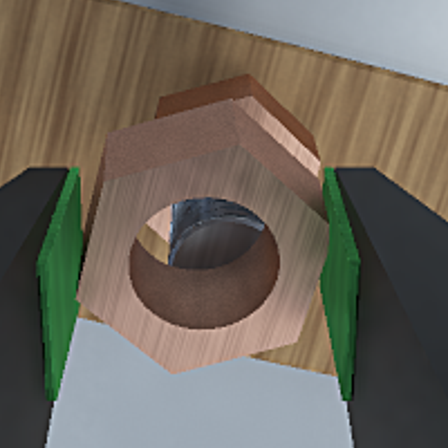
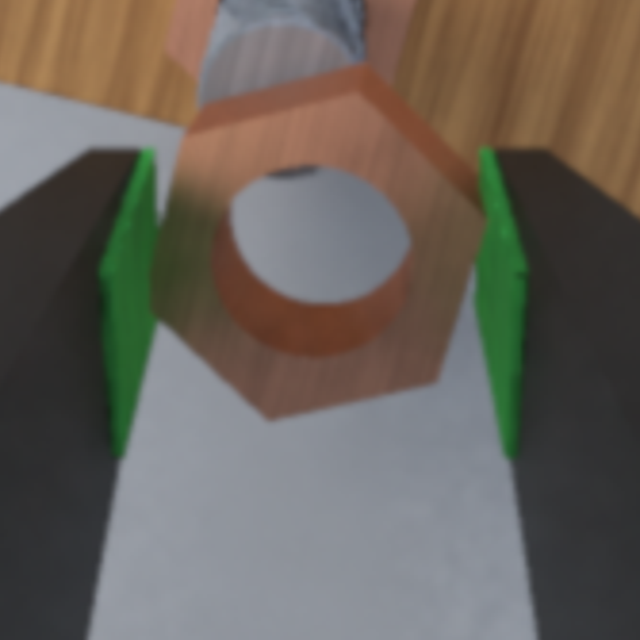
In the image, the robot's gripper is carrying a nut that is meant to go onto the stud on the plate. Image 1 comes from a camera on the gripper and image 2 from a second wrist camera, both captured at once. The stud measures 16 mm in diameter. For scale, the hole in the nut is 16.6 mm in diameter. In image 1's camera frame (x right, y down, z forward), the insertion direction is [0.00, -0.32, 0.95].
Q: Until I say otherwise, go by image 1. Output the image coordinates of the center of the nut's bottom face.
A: (198, 210)

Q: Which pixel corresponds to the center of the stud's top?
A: (228, 275)

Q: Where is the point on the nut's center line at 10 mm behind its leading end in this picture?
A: (202, 250)

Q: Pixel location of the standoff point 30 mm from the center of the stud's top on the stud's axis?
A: (231, 397)

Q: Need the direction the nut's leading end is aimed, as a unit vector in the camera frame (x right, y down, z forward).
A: [-0.06, -0.41, 0.91]

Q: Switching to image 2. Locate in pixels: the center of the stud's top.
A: (281, 102)

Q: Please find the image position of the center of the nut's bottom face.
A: (322, 217)

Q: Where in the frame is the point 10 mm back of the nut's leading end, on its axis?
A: (314, 250)

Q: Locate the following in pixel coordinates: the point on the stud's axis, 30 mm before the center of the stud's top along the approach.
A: (268, 226)

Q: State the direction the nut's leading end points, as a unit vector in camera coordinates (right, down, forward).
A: [0.06, -0.23, 0.97]

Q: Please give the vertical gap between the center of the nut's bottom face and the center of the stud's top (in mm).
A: 3.0

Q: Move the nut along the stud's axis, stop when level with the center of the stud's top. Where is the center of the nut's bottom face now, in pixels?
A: (322, 205)

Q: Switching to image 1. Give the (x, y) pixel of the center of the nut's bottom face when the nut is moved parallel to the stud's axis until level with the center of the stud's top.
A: (198, 201)

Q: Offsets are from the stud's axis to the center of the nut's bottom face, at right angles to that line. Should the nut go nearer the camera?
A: No

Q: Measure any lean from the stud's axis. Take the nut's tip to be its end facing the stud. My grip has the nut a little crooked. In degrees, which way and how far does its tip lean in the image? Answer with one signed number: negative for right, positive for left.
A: 3°

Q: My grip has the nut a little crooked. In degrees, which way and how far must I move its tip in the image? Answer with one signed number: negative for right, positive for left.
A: -3°

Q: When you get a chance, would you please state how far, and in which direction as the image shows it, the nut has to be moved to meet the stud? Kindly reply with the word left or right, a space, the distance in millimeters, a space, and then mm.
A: right 3.7 mm

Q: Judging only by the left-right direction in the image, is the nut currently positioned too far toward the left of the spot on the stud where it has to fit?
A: Yes

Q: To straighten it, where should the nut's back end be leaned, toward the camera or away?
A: It should be leaned toward the camera.

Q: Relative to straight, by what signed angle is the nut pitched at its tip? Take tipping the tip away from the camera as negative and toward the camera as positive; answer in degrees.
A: +5°

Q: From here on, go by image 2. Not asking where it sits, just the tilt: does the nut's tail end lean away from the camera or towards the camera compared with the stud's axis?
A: towards

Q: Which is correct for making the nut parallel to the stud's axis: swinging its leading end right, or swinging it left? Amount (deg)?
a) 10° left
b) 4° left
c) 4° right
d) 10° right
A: b

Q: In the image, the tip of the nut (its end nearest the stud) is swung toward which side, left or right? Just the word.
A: right
